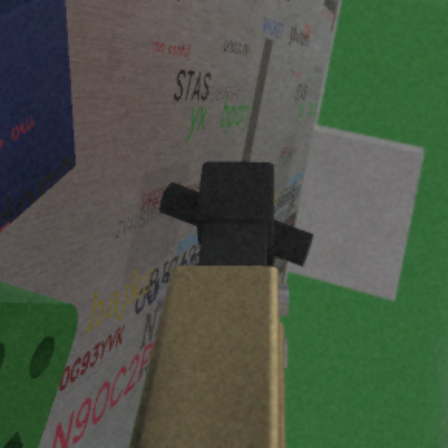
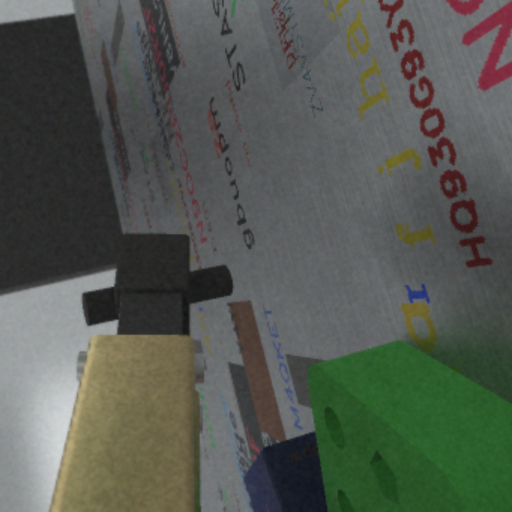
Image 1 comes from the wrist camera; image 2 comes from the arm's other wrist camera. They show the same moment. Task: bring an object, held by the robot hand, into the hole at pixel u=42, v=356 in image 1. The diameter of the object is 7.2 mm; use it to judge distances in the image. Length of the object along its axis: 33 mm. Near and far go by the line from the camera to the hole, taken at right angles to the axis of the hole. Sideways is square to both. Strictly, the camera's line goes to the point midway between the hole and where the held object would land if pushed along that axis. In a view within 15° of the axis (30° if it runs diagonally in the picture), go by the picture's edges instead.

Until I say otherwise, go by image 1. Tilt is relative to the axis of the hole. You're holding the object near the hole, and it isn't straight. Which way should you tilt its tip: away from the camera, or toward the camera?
away
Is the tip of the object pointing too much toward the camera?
Yes
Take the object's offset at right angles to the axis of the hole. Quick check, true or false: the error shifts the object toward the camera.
False
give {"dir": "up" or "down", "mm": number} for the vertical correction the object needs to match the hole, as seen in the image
{"dir": "down", "mm": 35.4}
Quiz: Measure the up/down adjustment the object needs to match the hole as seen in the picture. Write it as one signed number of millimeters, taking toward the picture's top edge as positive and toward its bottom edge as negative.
-35.4 mm
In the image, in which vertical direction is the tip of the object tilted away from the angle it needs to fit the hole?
Up
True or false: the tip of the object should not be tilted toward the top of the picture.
True
